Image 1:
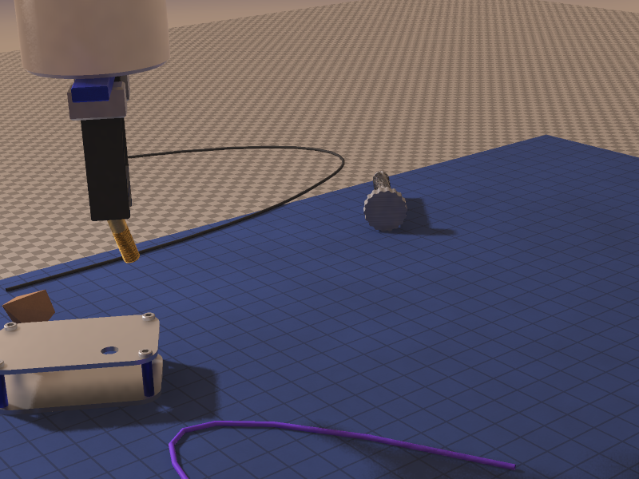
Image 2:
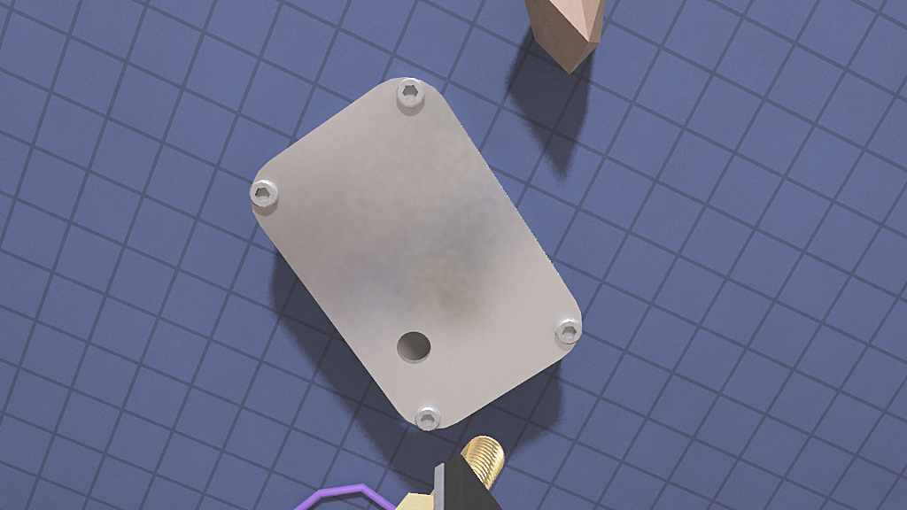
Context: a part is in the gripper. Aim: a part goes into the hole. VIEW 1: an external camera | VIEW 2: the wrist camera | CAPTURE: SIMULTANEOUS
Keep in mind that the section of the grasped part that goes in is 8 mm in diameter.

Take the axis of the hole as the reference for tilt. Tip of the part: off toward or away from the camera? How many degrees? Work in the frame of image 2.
Away, 4°
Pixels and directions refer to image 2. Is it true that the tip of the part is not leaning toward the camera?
Yes
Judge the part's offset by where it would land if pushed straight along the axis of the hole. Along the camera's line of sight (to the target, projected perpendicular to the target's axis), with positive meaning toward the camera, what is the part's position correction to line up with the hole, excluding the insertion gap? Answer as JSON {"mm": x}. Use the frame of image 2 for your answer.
{"mm": 6.0}
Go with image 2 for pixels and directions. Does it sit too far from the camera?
Yes.
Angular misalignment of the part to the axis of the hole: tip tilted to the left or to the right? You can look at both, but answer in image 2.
right
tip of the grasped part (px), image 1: [132, 258]
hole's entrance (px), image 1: [109, 350]
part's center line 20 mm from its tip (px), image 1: [117, 224]
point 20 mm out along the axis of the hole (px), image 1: [105, 312]
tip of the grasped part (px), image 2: [485, 454]
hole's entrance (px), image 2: [413, 347]
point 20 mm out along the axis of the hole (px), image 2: [409, 379]
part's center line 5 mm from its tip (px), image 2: [478, 465]
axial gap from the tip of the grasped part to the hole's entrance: 42.4 mm
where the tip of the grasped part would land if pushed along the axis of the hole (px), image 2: [476, 370]
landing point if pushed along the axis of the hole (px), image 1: [139, 339]
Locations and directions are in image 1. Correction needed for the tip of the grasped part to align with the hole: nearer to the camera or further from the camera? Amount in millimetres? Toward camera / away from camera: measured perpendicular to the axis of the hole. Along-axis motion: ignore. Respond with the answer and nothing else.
nearer, 8.2 mm
